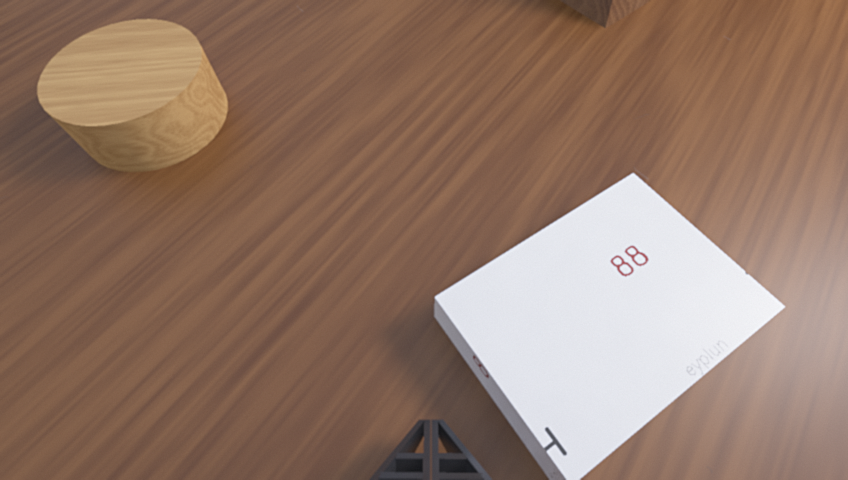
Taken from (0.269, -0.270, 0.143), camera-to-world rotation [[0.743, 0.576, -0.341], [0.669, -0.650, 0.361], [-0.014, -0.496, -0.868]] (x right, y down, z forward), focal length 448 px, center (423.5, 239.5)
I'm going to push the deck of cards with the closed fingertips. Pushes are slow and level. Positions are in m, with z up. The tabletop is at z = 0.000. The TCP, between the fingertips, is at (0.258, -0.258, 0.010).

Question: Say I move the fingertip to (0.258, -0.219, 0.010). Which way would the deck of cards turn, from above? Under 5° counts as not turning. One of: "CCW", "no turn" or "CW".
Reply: CW
